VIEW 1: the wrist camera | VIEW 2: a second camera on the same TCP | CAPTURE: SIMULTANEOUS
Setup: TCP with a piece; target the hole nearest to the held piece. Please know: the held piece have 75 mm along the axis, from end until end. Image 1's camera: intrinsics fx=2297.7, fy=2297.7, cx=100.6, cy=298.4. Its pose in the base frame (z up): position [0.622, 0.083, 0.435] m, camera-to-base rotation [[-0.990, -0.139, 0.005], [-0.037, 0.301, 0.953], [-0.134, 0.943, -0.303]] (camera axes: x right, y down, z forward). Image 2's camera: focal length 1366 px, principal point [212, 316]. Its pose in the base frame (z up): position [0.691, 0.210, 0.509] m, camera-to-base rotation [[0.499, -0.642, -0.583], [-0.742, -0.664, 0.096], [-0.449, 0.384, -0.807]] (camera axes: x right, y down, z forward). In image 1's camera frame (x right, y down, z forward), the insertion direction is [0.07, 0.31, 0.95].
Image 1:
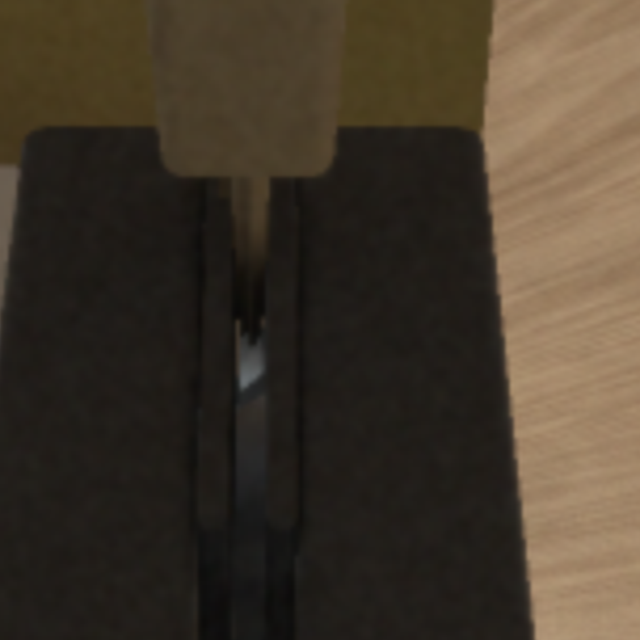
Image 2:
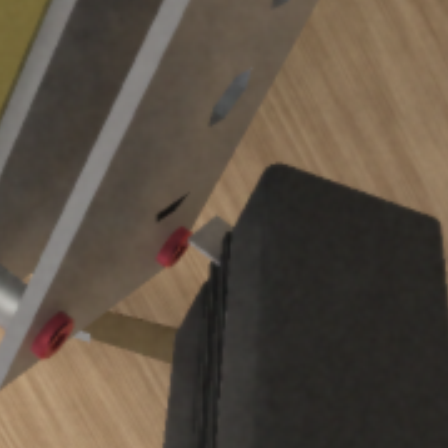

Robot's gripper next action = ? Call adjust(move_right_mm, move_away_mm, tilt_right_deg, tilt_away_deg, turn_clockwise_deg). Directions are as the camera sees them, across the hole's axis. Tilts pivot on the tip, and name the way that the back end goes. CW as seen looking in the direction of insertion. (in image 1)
adjust(0.2, 0.1, 0, 0, 6)
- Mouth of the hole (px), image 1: [255, 362]
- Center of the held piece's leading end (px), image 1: [252, 347]
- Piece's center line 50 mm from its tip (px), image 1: [248, 33]
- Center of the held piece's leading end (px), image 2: [199, 231]
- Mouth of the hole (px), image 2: [169, 209]
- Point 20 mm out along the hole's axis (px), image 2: [320, 321]
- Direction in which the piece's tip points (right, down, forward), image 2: [-0.79, -0.59, 0.16]
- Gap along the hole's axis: 0.4 cm
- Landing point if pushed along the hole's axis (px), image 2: [169, 209]
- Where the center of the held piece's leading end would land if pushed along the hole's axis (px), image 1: [252, 364]
